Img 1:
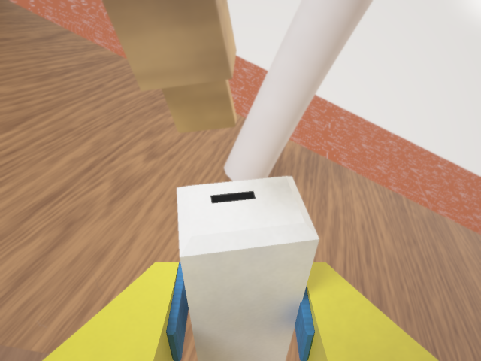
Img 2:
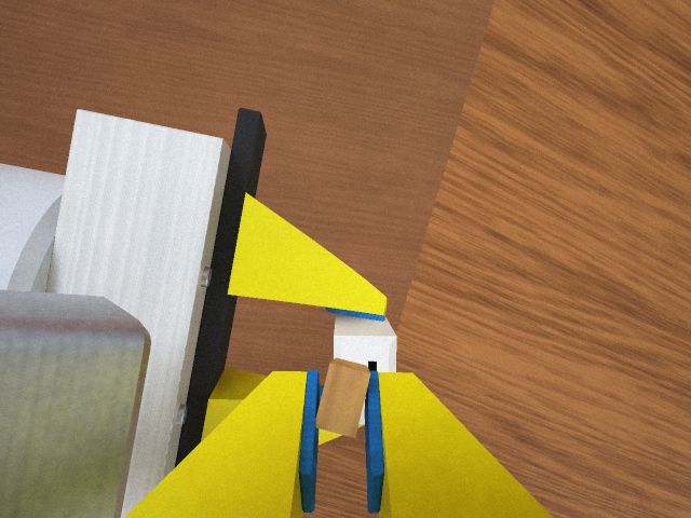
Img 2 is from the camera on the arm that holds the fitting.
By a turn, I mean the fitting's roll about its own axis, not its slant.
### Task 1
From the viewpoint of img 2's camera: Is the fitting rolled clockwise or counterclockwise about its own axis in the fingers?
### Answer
Clockwise

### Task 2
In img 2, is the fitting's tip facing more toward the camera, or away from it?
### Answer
Away

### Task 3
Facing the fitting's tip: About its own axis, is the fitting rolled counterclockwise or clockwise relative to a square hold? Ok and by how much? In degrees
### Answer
Counterclockwise, 14°
